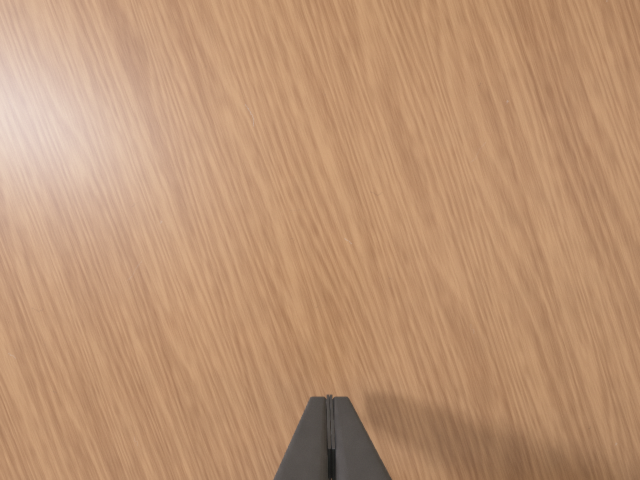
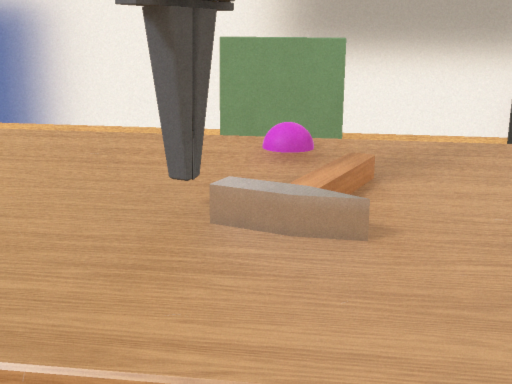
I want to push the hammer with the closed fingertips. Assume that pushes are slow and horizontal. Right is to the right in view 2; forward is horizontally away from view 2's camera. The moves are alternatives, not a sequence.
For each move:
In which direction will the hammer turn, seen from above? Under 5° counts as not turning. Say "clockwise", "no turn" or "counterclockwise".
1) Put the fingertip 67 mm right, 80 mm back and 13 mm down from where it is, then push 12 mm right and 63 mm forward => counterclockwise
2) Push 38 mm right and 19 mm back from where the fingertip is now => no turn
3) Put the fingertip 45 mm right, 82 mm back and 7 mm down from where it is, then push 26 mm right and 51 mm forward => no turn
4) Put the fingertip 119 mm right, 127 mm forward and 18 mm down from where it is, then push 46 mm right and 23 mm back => clockwise
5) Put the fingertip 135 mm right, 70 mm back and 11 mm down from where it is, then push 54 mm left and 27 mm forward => clockwise
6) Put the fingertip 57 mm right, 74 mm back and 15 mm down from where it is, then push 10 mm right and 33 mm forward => no turn
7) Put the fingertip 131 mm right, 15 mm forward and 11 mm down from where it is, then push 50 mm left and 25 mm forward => counterclockwise
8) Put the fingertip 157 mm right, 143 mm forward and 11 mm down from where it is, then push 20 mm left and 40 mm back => no turn
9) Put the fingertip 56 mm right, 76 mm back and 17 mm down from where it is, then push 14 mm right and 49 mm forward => no turn
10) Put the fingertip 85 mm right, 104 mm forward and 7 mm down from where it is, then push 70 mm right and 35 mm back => clockwise
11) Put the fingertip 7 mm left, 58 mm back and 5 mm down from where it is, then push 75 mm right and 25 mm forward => clockwise
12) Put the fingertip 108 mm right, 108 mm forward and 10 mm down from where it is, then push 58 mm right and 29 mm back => clockwise
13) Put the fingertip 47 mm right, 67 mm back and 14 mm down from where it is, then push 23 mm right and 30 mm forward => no turn
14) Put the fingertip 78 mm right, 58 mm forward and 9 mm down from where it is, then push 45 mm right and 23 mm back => clockwise
